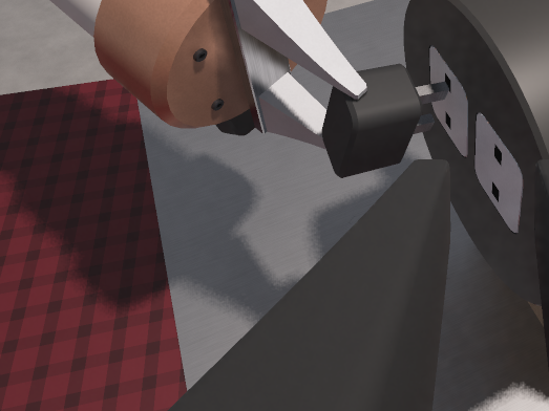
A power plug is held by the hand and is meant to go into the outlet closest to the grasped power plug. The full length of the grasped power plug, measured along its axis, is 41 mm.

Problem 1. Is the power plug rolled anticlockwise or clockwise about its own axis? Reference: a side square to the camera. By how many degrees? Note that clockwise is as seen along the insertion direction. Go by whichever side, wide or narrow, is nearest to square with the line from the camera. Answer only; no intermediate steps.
29° anticlockwise
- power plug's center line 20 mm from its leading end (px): [390, 116]
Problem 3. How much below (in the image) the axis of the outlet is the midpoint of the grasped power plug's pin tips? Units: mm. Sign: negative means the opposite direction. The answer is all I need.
0.1
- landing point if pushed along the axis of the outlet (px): [448, 102]
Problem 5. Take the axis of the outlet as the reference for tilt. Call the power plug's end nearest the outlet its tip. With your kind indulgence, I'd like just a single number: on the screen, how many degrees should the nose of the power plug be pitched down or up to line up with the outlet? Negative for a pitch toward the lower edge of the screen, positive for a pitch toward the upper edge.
+8°
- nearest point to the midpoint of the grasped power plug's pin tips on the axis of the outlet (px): [438, 106]
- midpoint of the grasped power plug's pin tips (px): [438, 106]
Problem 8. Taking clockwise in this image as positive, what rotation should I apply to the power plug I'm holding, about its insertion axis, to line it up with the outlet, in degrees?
-13°
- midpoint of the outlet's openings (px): [448, 102]
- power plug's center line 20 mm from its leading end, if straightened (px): [390, 124]
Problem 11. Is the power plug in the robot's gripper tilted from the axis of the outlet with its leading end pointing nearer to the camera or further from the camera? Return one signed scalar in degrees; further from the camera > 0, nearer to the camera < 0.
8
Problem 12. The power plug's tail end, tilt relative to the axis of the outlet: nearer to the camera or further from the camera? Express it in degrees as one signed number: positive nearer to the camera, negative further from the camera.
8
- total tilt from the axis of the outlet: 12°
